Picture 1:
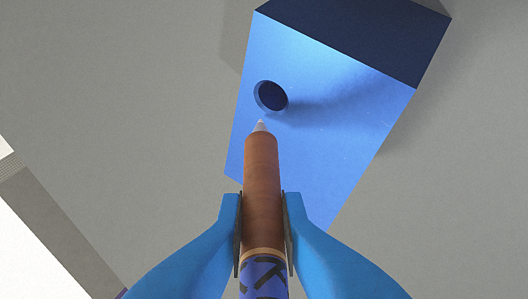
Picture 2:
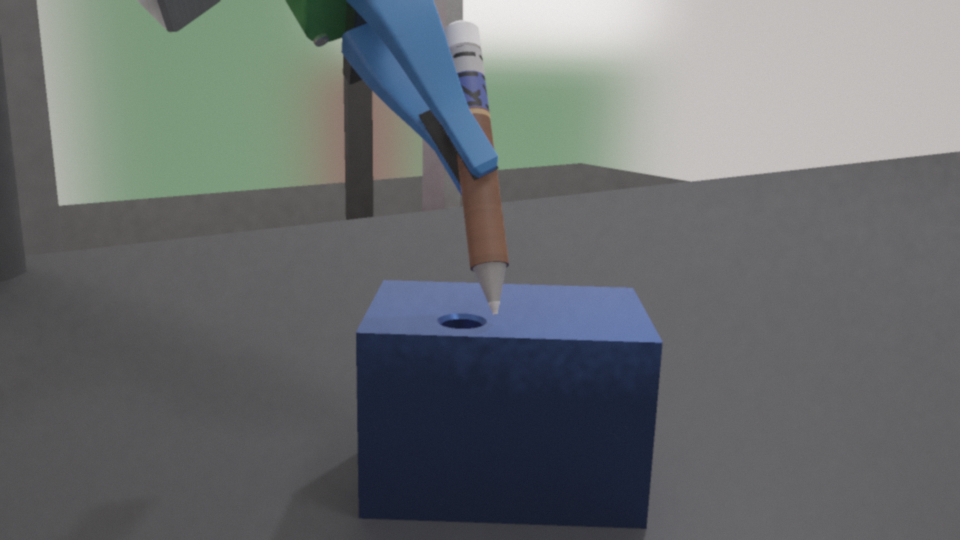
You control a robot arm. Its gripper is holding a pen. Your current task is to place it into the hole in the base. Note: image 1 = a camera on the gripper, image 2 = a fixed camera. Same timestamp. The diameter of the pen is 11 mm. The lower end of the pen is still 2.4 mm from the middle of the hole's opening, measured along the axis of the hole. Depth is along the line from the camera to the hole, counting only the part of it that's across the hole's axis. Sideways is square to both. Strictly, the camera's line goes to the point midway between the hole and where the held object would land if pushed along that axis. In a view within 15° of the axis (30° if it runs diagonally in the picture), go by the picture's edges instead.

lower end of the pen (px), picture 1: [260, 120]
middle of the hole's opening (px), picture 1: [270, 98]
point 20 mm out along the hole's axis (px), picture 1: [239, 129]
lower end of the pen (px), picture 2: [495, 314]
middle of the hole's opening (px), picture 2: [461, 321]
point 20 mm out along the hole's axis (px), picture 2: [463, 250]
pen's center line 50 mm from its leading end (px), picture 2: [475, 147]
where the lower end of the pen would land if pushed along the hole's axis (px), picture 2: [495, 322]
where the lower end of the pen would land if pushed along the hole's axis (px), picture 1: [263, 116]
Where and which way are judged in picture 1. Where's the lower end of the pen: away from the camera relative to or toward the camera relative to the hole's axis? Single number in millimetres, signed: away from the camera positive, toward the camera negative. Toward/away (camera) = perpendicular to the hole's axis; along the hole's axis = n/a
8.8
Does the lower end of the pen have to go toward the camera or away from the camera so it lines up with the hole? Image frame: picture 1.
toward
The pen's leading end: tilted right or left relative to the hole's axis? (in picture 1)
left
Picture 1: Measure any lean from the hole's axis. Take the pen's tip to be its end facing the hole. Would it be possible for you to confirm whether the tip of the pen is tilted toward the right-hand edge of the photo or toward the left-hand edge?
It is tilted toward the left-hand edge.
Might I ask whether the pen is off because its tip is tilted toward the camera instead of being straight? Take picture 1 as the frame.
No
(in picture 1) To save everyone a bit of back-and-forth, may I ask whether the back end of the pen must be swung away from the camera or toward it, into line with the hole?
Away
